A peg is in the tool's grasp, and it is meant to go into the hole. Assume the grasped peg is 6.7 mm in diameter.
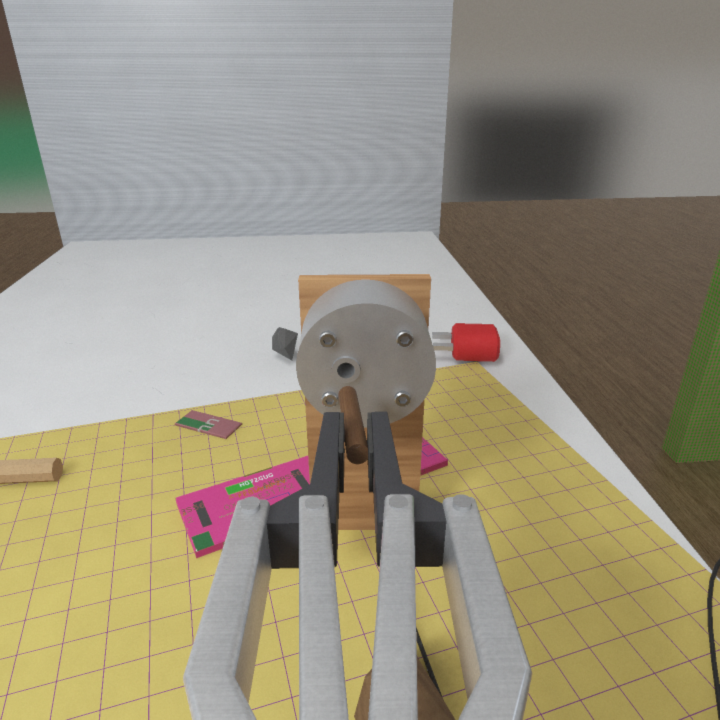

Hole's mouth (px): [345, 370]
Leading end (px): [347, 394]
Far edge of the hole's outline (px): [345, 378]
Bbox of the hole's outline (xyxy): [337, 362, 354, 378]
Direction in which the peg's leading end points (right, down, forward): [-0.09, -0.33, 0.94]
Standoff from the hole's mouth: 16.4 mm
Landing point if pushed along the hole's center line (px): [347, 373]
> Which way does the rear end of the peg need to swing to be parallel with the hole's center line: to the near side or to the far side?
Far side
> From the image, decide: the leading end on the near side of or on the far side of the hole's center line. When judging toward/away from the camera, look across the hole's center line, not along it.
Far side
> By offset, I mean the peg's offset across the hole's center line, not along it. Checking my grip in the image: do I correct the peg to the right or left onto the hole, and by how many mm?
Left, 0.8 mm
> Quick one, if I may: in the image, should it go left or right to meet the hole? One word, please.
left
